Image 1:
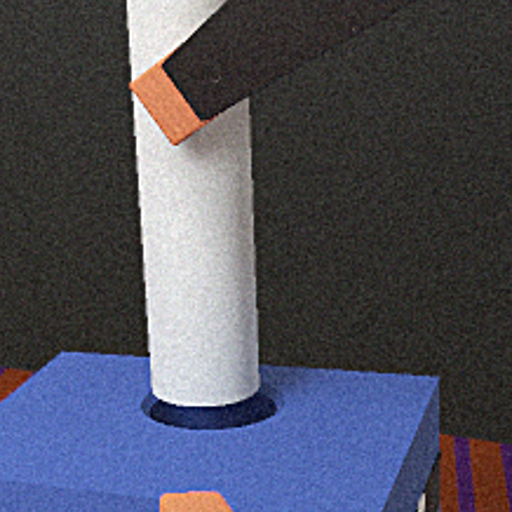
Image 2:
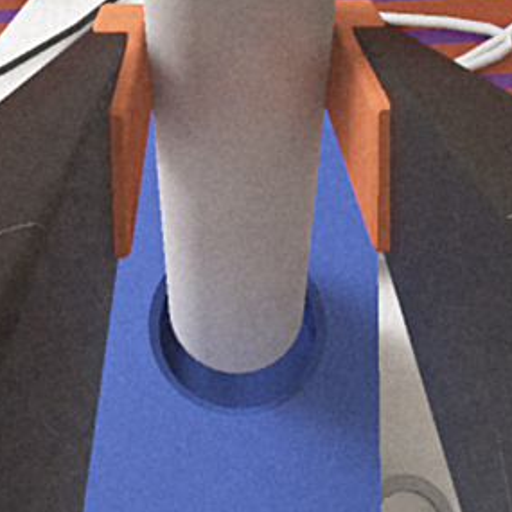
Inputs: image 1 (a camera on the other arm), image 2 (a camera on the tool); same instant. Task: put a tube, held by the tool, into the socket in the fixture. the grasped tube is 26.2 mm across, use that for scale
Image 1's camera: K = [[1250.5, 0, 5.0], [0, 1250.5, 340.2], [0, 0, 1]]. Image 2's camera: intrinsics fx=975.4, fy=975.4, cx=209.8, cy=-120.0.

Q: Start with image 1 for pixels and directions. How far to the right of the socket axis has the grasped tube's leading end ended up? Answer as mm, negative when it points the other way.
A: -1.5
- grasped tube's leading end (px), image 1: (205, 386)
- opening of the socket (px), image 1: (212, 401)
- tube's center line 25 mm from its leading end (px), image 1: (200, 290)
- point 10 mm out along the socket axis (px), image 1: (210, 364)
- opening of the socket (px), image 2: (237, 320)
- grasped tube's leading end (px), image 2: (236, 303)
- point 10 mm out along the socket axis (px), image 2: (237, 296)
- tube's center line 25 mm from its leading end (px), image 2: (237, 238)
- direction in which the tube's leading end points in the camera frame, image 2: [0.01, 0.76, 0.65]
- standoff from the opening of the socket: 4.1 mm
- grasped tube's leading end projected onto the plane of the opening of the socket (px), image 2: (236, 313)
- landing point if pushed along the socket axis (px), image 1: (206, 402)
